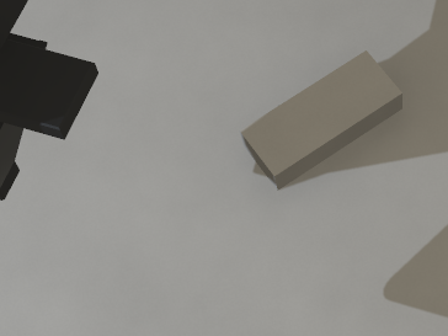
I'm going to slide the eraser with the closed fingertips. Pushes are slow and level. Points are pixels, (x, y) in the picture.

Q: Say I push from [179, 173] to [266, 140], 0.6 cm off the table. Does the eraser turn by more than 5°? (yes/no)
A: no

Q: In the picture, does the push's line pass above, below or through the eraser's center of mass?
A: Through it

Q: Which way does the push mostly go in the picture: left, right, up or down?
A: right
